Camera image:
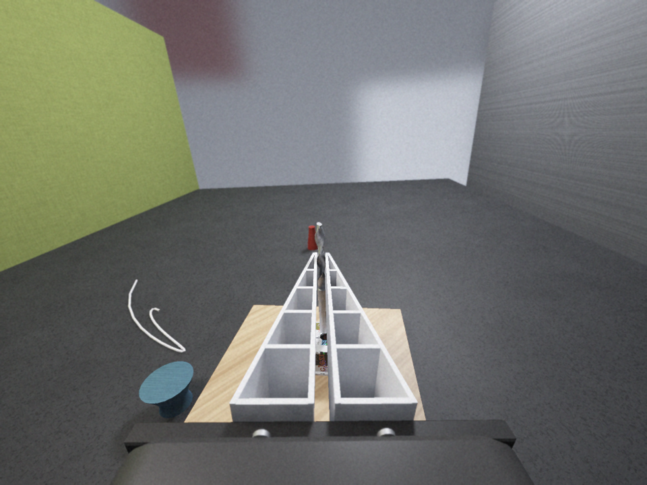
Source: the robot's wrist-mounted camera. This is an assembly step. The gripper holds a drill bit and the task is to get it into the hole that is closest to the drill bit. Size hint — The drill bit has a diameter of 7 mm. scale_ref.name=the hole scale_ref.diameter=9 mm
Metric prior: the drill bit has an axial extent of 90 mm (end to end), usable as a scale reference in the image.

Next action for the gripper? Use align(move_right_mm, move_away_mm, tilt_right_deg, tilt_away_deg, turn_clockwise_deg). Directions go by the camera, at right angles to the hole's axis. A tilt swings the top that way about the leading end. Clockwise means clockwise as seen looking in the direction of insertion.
align(0.6, -0.1, -1, 0, 0)
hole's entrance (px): [325, 336]
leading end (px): [324, 331]
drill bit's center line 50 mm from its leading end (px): [321, 276]
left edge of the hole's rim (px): [319, 336]
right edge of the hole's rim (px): [331, 335]
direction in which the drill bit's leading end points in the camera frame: [0.04, 0.92, 0.38]
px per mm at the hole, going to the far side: 0.9
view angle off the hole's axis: 47°
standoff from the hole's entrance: 5 mm
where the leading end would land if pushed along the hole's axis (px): [324, 336]
